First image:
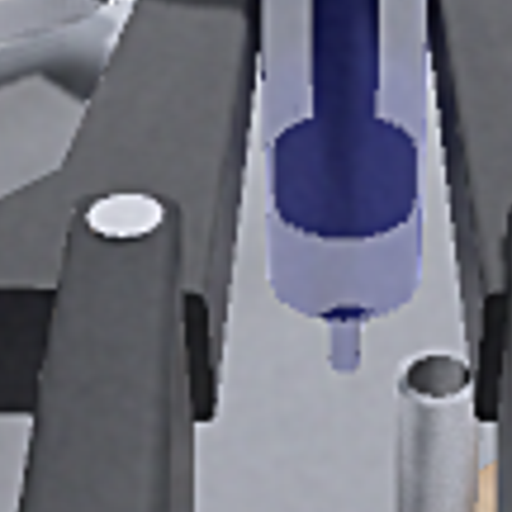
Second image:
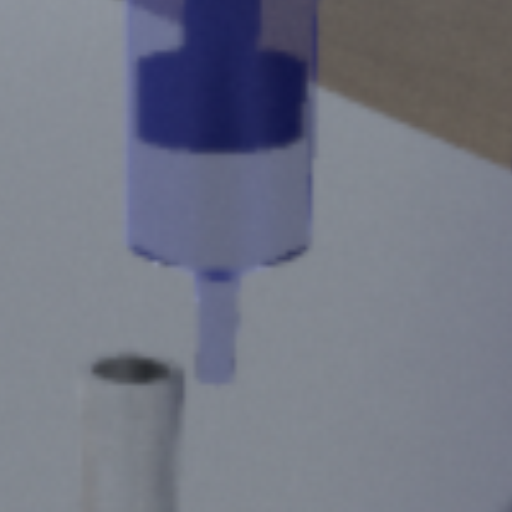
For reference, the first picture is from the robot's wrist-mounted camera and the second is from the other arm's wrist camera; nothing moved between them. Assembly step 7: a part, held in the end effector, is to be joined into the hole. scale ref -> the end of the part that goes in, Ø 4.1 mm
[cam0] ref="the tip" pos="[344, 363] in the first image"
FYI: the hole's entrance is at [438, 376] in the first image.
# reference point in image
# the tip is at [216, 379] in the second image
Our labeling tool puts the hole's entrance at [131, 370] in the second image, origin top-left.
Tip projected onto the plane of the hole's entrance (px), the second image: [215, 400]
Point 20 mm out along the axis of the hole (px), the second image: [136, 163]
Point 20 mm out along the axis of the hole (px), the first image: [438, 234]
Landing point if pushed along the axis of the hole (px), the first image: [345, 377]
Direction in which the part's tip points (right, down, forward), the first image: [0.00, 0.91, 0.41]
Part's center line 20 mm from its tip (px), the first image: [344, 220]
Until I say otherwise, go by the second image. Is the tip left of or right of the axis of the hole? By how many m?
0.0079 m right
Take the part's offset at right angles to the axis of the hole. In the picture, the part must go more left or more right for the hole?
More left
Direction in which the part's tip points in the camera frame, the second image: [0.00, 0.90, 0.43]
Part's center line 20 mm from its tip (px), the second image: [219, 163]
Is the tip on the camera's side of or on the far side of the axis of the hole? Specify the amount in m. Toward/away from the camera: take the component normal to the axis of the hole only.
0.0070 m to the camera's side
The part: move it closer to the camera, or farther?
Farther
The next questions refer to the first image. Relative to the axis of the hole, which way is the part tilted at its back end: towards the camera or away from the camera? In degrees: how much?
0°
